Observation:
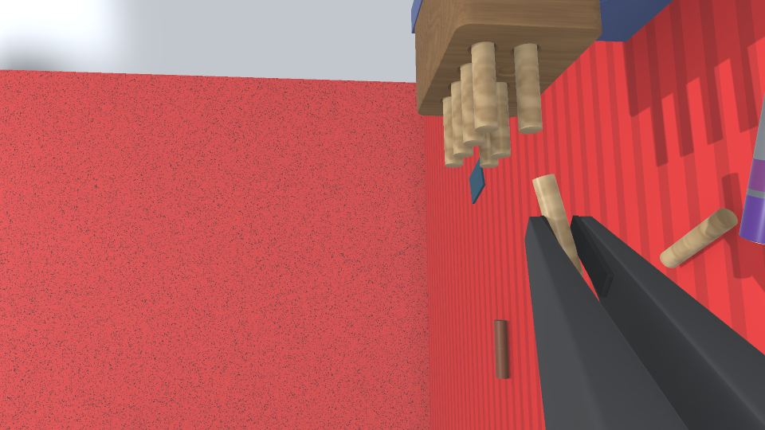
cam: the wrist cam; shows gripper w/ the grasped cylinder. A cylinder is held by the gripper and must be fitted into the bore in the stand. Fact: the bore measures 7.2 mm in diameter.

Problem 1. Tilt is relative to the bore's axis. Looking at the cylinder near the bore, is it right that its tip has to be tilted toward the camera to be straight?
No
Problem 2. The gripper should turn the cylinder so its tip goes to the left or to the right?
So the tip goes to the right.
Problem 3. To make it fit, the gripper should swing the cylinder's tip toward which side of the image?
Right
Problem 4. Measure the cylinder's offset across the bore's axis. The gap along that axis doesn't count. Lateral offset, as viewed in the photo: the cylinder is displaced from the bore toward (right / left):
Right
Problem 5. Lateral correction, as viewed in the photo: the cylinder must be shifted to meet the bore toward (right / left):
Left
